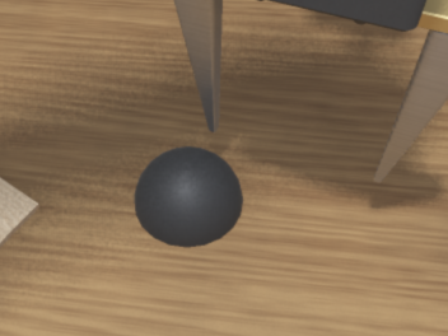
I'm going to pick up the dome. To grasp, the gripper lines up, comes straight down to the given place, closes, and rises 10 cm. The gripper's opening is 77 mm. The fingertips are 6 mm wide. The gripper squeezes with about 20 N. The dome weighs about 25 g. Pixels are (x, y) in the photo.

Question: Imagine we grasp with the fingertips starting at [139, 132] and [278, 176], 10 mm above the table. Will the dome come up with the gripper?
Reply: No
